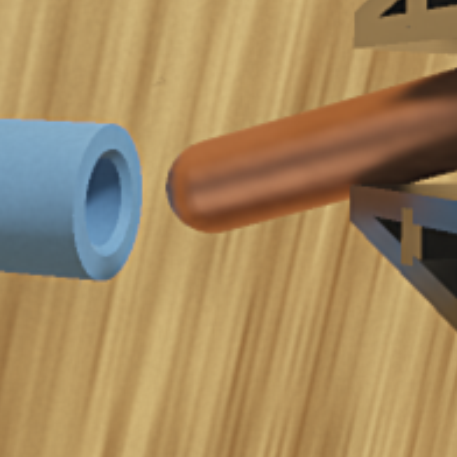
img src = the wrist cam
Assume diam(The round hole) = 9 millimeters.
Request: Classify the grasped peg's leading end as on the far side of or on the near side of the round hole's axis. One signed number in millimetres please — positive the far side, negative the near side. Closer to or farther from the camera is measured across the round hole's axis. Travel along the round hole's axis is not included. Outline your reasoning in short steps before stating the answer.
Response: Tip at [171, 197], round hole at [109, 202]
Gap along the axis ≈ 9.0 mm
Pushed straight in, it lands at [86, 192]
Its miss has a component of 24.3 px to the near side
Scale that way ≈ 4.5 px/mm
Offset = 24.3 / 4.5 = 5.4 mm
Answer: -5.4
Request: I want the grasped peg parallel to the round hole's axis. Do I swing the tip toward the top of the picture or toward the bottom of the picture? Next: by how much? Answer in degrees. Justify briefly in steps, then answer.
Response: Tip at [171, 197]
20 mm back along its center line: [372, 142]
If it were straight, that would be at [379, 211]
The difference has a component of 68.3 px toward the top of the picture
At about 11.26 px/mm, that's 68.3 / 11.26 = 6.1 mm
Its rear end leans asin(6.1 / 20) = 18° that way, so its tip points toward the bottom of the picture
Answer: Up, 18°
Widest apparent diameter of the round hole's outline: 90 px
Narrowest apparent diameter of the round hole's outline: 39 px
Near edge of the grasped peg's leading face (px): [163, 197]
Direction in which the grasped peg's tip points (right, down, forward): [-0.91, 0.27, 0.31]
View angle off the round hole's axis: 64°
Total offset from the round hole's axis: 5.5 mm
